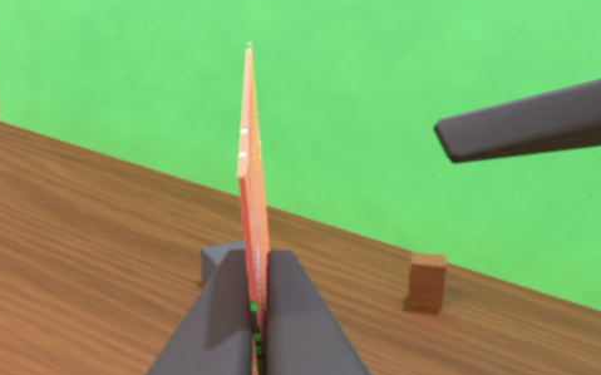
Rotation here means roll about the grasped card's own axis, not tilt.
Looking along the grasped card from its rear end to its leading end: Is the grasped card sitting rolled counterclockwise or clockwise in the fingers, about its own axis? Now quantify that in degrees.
5 degrees counterclockwise

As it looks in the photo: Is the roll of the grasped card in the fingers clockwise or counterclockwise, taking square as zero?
Counterclockwise

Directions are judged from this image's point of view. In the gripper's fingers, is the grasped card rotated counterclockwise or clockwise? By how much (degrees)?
5 degrees counterclockwise
